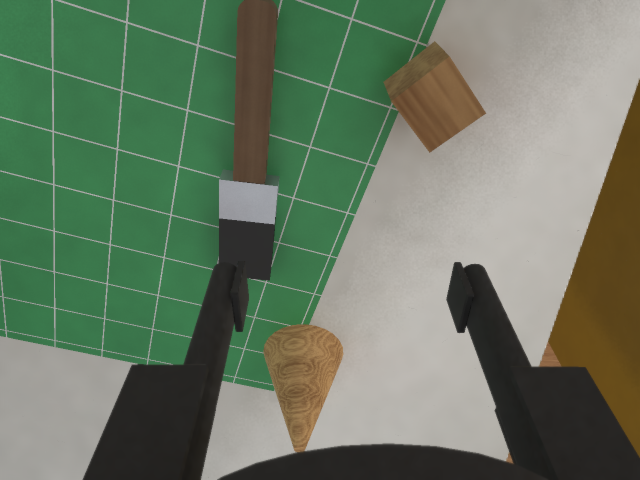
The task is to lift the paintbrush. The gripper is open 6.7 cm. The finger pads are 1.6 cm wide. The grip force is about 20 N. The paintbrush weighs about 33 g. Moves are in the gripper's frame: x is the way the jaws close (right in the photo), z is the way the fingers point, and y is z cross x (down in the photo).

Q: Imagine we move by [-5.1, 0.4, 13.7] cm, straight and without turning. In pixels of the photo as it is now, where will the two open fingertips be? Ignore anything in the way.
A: [190, 133] and [305, 134]

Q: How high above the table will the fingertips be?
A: -0.7 cm

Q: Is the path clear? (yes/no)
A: no

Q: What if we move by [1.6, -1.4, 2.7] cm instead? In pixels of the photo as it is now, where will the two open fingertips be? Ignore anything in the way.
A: [298, 201] and [483, 202]

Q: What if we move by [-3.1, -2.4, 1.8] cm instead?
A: [156, 188] and [357, 189]

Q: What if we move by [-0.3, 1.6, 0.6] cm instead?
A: [245, 302] and [430, 303]

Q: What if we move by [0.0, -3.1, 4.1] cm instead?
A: [255, 142] and [437, 143]
